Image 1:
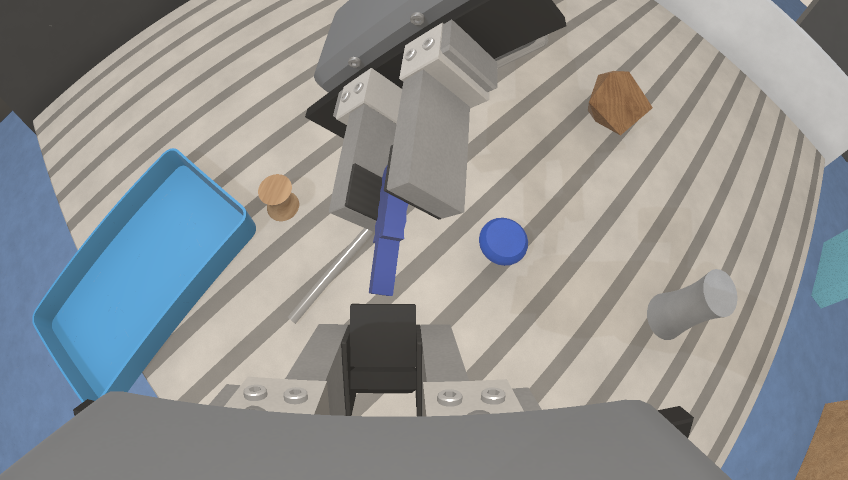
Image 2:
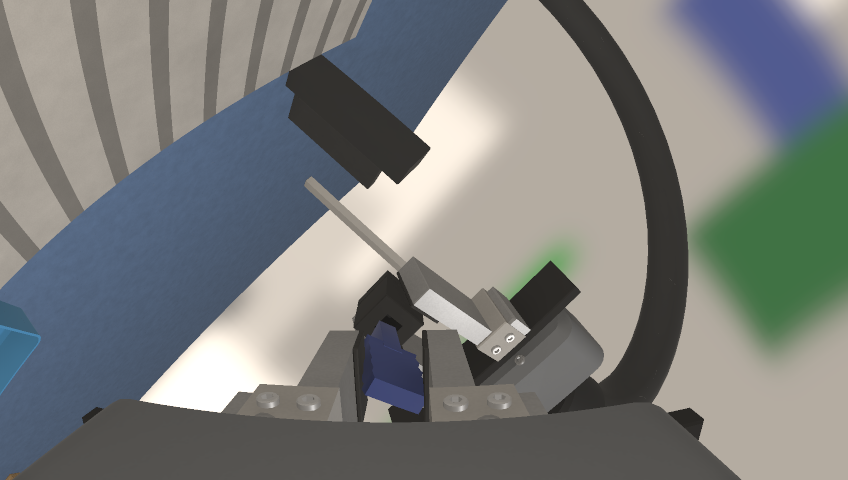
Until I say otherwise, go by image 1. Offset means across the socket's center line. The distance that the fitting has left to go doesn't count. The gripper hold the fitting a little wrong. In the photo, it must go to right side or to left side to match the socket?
Right side

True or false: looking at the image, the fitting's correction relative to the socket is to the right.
True

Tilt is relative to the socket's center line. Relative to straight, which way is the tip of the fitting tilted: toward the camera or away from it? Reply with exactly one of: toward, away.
away

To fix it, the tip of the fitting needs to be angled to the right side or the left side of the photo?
It needs to be angled to the right side.

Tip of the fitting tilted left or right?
Left

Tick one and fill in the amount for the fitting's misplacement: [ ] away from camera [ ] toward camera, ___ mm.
Away from camera, 1.4 mm

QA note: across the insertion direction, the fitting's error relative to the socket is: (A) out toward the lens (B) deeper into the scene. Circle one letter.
B

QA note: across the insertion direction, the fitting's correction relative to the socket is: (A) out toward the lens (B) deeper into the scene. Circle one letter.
A
